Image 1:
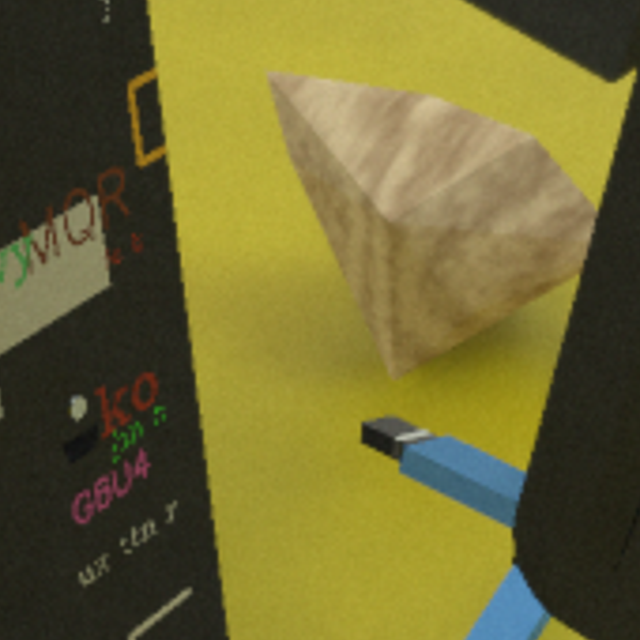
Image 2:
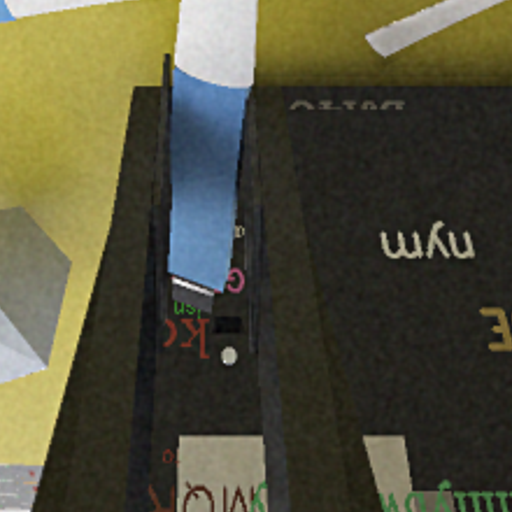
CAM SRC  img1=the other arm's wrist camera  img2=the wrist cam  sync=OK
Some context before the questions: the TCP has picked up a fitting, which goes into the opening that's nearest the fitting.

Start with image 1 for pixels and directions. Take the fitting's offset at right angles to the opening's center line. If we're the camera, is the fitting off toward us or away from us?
toward us

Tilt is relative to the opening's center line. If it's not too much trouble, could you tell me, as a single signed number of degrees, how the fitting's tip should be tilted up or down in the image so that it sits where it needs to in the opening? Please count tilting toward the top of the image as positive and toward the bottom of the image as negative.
-7°

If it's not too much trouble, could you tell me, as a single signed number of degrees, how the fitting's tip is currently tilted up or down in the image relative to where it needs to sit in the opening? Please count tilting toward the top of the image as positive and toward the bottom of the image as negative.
+7°

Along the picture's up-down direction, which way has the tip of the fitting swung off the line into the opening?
Upward

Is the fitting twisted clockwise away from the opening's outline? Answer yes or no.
Yes

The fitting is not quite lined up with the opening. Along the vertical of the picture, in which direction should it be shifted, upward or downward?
Downward
